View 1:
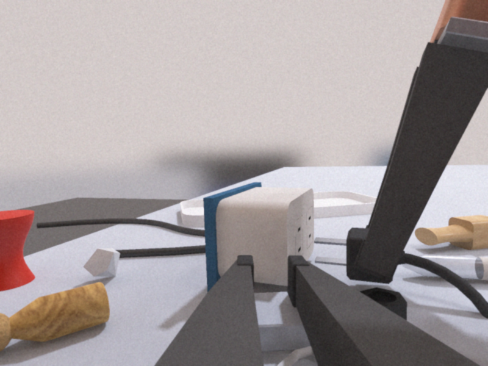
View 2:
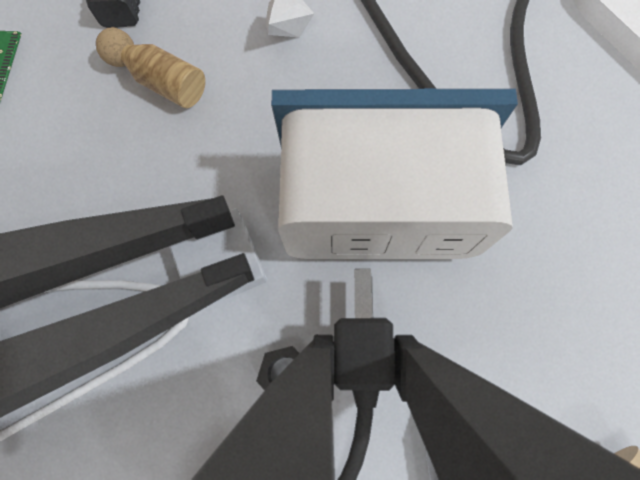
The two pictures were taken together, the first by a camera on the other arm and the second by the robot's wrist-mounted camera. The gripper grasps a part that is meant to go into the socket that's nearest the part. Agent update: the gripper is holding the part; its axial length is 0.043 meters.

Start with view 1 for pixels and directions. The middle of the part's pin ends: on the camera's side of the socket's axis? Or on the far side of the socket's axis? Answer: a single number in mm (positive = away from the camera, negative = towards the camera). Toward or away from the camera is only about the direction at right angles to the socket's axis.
3
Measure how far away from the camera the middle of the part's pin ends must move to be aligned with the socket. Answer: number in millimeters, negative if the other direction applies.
-3
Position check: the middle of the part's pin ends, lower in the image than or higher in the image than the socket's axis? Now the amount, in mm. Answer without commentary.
6 mm lower
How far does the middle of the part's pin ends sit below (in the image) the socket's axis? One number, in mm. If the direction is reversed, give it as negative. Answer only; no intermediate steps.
6
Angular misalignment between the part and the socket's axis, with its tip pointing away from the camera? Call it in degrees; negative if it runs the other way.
0
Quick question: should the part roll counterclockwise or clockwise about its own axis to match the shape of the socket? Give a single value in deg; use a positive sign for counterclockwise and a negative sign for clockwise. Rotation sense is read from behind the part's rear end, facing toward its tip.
-7
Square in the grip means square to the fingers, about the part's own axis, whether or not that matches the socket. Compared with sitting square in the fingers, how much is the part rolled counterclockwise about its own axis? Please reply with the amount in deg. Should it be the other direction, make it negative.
8
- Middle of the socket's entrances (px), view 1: (299, 239)
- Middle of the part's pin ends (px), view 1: (315, 249)
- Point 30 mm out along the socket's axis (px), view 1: (350, 243)
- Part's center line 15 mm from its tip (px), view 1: (340, 252)
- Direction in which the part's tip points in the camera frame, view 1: [-0.93, -0.01, 0.37]
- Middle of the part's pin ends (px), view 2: (363, 272)
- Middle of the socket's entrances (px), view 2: (359, 244)
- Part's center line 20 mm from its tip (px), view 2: (364, 324)
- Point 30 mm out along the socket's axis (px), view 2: (361, 324)
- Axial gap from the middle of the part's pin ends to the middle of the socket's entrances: 9 mm
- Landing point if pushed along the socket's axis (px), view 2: (363, 249)
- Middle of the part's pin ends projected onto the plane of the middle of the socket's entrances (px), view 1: (300, 248)
